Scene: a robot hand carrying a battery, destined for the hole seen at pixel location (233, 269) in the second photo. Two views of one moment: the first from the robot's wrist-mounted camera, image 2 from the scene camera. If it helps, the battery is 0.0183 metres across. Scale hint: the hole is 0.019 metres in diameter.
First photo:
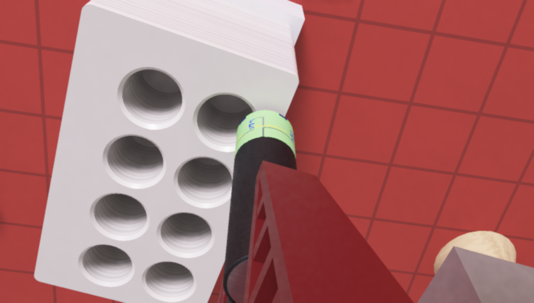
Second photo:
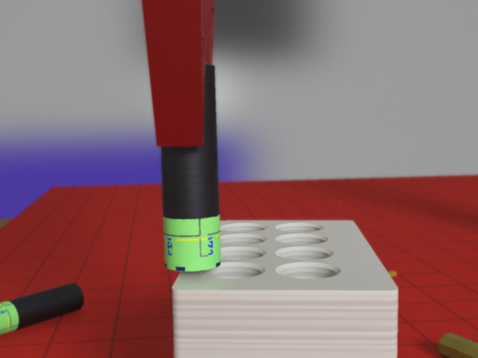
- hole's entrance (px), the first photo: (225, 122)
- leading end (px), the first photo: (265, 135)
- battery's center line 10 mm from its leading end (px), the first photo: (265, 151)
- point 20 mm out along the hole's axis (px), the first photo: (220, 154)
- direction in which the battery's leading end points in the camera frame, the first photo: [-0.01, -0.52, 0.85]
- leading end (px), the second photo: (193, 265)
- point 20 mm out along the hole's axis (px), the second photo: (232, 209)
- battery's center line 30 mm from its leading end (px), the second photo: (190, 174)
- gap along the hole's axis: 1.6 mm
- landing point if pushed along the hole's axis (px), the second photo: (193, 270)
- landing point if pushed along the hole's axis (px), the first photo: (265, 132)
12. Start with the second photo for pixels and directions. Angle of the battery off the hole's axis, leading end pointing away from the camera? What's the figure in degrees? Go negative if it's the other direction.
-1.6
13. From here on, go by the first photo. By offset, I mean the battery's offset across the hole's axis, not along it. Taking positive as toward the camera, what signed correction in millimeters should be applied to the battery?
+2.3 mm
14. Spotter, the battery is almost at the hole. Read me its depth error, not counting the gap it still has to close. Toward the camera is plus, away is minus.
-2.3 mm
